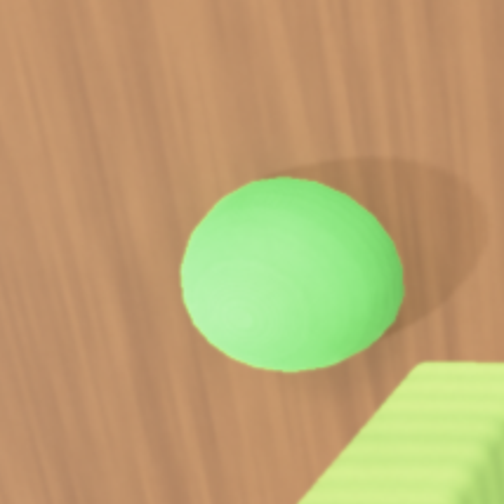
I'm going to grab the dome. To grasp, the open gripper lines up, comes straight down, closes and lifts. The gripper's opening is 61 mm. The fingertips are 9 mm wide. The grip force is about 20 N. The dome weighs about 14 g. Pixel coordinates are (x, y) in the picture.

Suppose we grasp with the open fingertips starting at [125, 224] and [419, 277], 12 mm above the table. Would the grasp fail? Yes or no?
Yes
